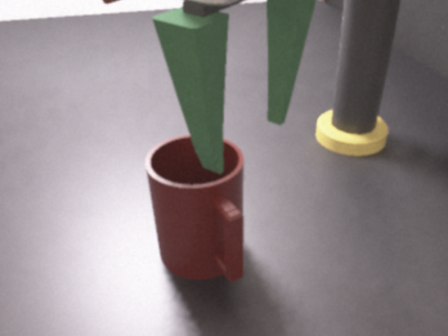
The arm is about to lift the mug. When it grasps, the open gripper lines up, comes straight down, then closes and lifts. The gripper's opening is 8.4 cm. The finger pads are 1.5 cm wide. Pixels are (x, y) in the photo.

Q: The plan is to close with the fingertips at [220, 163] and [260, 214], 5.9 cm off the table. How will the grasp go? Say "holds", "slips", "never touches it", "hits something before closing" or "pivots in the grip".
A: slips
